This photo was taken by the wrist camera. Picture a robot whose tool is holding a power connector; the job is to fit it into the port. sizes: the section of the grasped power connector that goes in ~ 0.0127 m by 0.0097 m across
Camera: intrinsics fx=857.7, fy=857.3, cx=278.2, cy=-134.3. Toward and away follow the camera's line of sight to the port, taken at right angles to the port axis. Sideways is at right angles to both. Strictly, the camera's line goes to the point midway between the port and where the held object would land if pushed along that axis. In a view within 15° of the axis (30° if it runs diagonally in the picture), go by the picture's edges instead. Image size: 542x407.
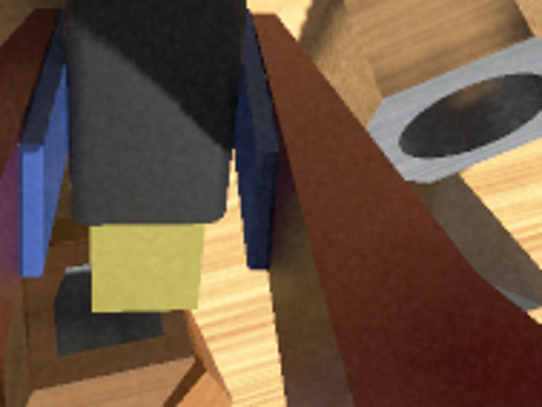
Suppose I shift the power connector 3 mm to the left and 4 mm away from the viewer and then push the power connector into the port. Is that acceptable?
No. That move goes the wrong way. Tilt the power connector's rear end 15 degrees to the right and 8 degrees toward the viewer, pivoting on its tip. Twist it 13 degrees anticlockwise, as seen from its rear end. Move the power connector 3 mm to the left and 4 mm toward the viewer. Then push it straight in.
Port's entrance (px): (107, 303)
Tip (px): (146, 275)
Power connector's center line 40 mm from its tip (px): (156, 33)
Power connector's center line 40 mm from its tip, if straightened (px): (233, 112)
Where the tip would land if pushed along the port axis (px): (141, 284)
